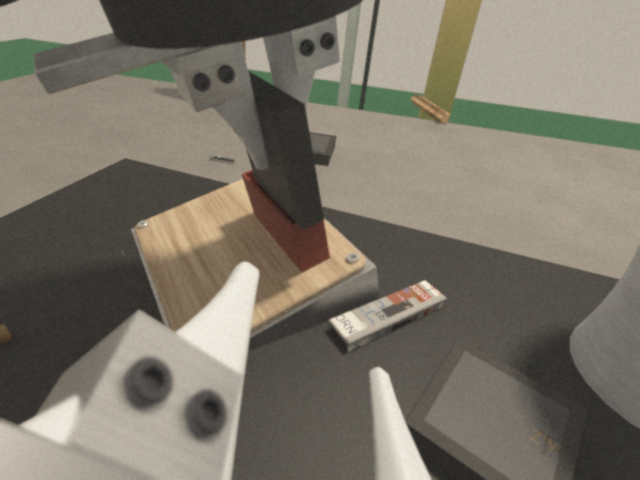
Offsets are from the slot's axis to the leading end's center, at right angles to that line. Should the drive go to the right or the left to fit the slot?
It should go to the left.
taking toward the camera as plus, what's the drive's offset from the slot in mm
+6.9 mm
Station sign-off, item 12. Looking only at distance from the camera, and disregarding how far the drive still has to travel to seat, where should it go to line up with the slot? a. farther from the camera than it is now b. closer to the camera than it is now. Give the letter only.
a
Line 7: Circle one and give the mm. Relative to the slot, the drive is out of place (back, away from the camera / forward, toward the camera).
Forward, toward the camera, 6.9 mm
